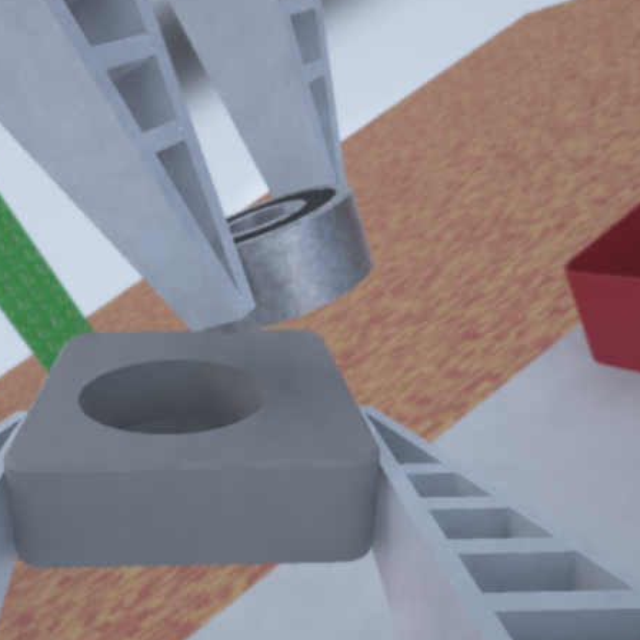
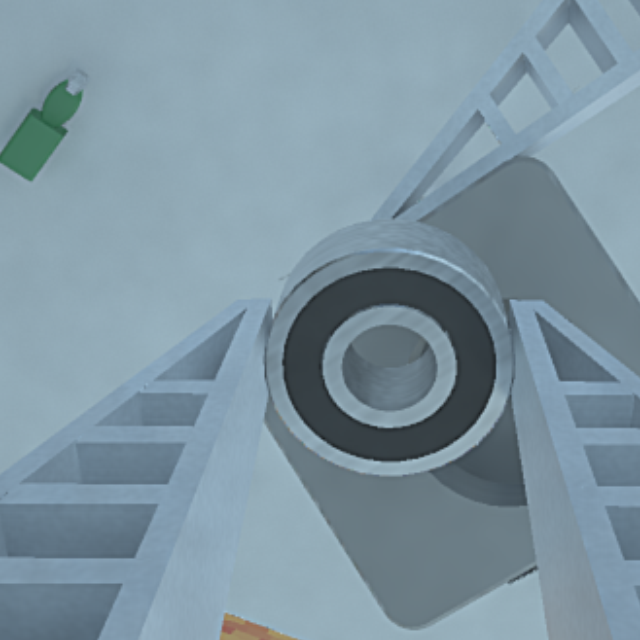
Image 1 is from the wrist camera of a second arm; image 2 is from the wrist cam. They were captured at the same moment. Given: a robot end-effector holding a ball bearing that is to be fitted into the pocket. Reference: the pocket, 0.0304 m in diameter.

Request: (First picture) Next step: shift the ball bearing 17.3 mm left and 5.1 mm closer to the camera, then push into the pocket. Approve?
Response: No. Tilt the ball bearing's back end 20° right, pivoting on its leading end. Then make that move, and slide it straight in.
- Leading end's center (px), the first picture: [280, 291]
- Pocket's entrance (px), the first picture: [173, 392]
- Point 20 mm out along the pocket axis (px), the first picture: [168, 270]
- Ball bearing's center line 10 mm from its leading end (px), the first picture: [260, 232]
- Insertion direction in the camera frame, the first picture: [0.01, 0.92, 0.40]
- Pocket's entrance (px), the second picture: [503, 403]
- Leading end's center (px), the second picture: [391, 328]
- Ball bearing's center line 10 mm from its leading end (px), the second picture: [389, 361]
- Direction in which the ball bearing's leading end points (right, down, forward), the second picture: [0.00, -0.35, 0.94]
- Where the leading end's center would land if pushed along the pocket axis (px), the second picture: [412, 317]
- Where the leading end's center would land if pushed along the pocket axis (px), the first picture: [278, 380]
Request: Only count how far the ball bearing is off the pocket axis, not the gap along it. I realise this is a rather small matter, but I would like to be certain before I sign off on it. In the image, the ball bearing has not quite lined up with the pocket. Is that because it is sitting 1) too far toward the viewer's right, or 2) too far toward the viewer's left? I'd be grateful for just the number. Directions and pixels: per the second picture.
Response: 2
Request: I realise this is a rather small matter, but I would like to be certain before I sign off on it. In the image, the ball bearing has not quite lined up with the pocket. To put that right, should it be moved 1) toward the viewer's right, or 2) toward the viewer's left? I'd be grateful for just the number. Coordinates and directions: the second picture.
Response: 1
